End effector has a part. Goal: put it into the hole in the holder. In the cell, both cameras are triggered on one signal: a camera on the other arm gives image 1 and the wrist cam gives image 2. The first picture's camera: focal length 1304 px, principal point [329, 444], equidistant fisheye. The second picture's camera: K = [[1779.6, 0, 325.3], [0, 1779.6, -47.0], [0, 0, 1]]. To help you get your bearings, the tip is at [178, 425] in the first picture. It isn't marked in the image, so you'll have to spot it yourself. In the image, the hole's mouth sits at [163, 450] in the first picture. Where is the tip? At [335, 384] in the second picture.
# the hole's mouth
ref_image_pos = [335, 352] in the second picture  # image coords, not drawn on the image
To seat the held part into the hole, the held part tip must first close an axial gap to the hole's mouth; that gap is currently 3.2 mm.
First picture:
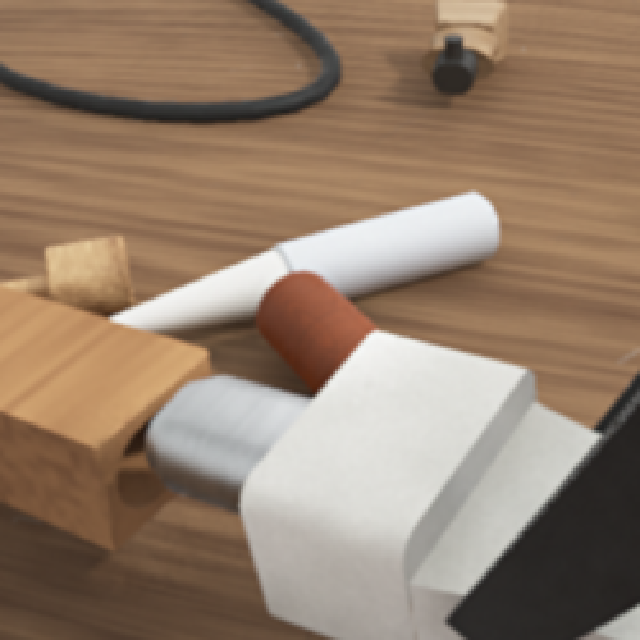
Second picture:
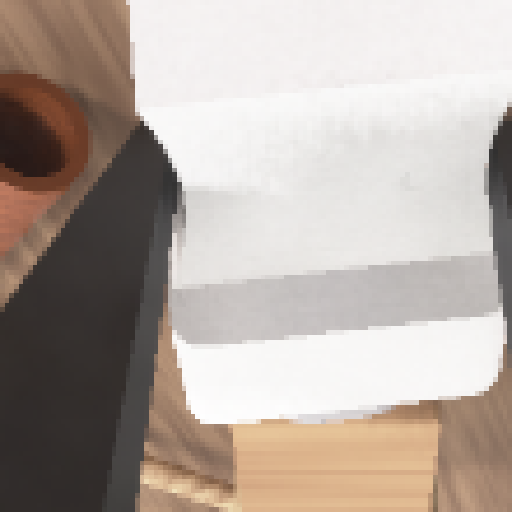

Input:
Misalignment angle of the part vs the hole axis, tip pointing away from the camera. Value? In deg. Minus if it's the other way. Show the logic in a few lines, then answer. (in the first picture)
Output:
If it were straight, the part would be seen about 56° from end-on
It's seen about 55° from end-on
Its back end leans 56 - 55 = 1° towards the camera, so its tip points away from the camera
So: +1
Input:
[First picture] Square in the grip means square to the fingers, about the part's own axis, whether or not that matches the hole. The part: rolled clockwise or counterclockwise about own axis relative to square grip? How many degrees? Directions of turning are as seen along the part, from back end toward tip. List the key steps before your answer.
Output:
Across its tip, its midline runs from [147, 459] to [208, 393]
Square in the fingers, that would run from [145, 454] to [209, 398]
So it's rolled about 7° counterclockwise
So: 7 degrees counterclockwise
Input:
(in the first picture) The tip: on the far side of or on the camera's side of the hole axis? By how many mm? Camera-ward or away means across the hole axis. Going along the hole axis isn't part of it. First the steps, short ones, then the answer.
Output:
The first picture: tip at [178, 425], hole at [163, 450]
The second picture: tip at [335, 384], hole at [335, 352]
Let g be the gap along the axis, d the offset away from the first picture's camera, and s the offset downward in the first picture
s ≈ -3.5 mm
In the first picture it looks 0.6 mm out along the axis: 0.83 g + 0.56 d + 0.01 s = 0.6
In the second picture it looks 0.1 mm across the axis (right is positive): -0.7 d + 0.71 s = 0.1
Solving: g = 3.3 mm, d = -3.7 mm
So: 3.7 mm to the camera's side
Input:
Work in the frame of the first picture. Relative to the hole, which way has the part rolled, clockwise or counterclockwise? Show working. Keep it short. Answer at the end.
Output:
Across its tip, its midline runs from [147, 459] to [208, 393]
Matched to the hole, that would run from [145, 454] to [209, 398]
So it's rolled about 7° counterclockwise
So: Counterclockwise
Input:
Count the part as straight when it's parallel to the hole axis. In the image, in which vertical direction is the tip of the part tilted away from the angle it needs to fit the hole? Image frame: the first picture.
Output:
Down
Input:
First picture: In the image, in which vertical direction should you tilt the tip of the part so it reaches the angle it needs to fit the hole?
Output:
Up
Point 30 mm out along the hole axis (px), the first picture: [369, 527]
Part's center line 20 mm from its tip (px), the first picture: [316, 469]
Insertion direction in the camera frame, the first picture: [-0.84, -0.29, 0.46]
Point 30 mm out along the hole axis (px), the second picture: [335, 225]
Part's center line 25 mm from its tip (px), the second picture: [333, 290]
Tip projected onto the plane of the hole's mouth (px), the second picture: [335, 395]
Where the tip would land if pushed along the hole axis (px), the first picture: [157, 418]
